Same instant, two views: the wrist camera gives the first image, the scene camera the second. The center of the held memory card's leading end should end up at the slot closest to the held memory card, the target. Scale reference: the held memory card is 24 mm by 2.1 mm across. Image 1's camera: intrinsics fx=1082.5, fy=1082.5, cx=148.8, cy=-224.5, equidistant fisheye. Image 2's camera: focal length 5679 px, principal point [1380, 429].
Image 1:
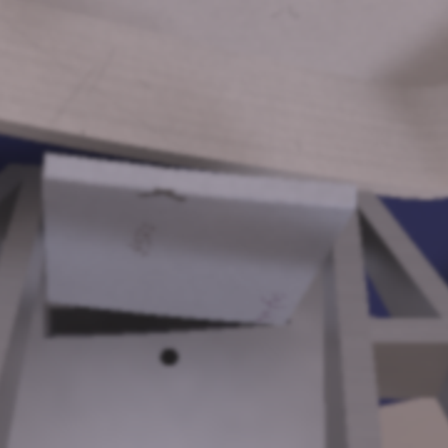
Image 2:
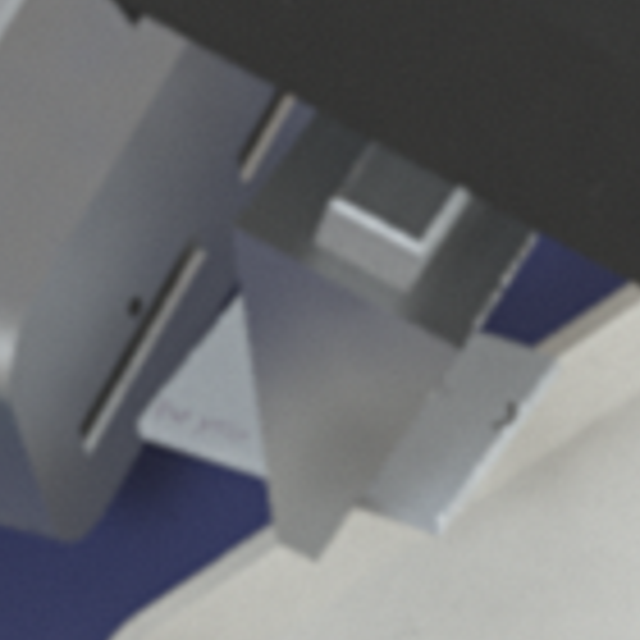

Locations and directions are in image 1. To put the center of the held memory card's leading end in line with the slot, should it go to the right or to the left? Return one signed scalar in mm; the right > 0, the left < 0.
-0.1

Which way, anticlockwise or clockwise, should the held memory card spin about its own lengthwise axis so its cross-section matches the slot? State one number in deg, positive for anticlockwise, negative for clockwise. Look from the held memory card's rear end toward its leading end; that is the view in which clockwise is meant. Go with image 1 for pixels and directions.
9

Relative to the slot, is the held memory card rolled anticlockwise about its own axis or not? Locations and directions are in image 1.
no

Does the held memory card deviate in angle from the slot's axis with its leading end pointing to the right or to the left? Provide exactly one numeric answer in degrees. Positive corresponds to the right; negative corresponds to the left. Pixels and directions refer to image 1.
-4

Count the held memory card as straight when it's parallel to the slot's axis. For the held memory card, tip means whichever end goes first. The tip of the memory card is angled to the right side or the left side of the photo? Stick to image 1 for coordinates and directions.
It is angled to the left side.

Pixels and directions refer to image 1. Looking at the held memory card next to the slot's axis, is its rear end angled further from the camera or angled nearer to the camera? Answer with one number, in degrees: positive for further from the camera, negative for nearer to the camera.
2

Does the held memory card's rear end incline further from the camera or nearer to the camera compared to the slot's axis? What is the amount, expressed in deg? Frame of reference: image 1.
further, 2 degrees

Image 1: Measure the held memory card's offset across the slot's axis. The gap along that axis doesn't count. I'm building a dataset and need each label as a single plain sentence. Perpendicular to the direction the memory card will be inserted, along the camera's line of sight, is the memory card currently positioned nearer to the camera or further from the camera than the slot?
It is positioned nearer to the camera.

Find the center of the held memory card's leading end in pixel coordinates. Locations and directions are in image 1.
[167, 306]

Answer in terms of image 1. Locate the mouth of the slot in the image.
[166, 314]

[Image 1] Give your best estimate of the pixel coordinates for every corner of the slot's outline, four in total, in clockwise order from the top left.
[48, 306], [280, 292], [283, 318], [49, 332]

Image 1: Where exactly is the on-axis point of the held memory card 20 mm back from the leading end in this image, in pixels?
[186, 238]

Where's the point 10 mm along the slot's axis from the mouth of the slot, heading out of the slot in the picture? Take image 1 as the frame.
[167, 288]

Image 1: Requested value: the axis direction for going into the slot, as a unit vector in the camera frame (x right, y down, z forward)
[0.00, 0.70, 0.72]

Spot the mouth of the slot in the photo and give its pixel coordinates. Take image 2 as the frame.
[143, 338]

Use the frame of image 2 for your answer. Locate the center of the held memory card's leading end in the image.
[202, 347]

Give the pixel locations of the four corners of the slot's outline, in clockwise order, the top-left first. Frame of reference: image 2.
[195, 232], [201, 252], [89, 446], [82, 426]

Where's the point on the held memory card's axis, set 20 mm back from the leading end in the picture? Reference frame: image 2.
[388, 408]

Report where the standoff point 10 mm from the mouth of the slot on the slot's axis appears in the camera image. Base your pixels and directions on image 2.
[237, 362]

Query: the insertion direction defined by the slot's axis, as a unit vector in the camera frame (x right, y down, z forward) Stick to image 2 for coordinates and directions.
[-0.95, -0.23, 0.21]

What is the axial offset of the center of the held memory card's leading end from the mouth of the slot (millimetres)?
6.5 mm

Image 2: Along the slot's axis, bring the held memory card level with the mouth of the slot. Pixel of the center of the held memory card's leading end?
[141, 332]

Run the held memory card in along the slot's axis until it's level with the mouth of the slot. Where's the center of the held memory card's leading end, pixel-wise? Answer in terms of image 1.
[166, 322]

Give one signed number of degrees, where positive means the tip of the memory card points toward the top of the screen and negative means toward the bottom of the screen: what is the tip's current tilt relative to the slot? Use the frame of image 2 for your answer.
4

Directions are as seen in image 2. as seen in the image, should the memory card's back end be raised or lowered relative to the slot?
it should be raised.
